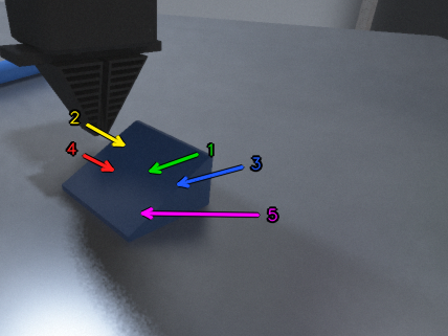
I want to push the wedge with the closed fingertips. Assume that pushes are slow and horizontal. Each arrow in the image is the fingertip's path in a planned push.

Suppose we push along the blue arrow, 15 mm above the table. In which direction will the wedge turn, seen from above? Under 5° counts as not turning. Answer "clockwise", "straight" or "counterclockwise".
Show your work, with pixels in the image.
The push goes from (241, 167) to (179, 184).
In the image, it goes mostly left.
The center of mass is at (144, 176). Projected to the push's height, it's at (144, 167).
The push's line passes below the center of mass.
Pushing left, below the center of mass, turns it clockwise.
Answer: clockwise
